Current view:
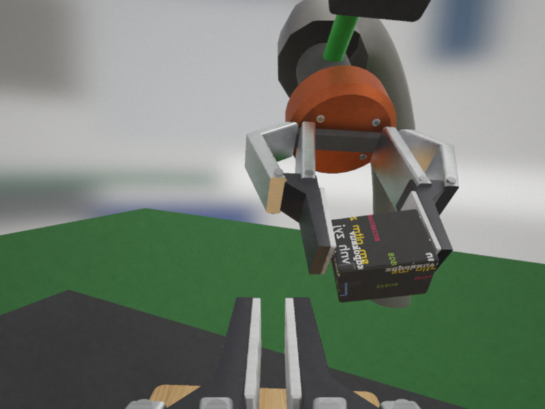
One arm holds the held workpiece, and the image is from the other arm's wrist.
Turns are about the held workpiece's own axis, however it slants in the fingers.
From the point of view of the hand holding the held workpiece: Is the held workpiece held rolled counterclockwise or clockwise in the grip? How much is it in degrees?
clockwise, 14.5 deg

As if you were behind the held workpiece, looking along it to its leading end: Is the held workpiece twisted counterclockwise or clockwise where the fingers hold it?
clockwise
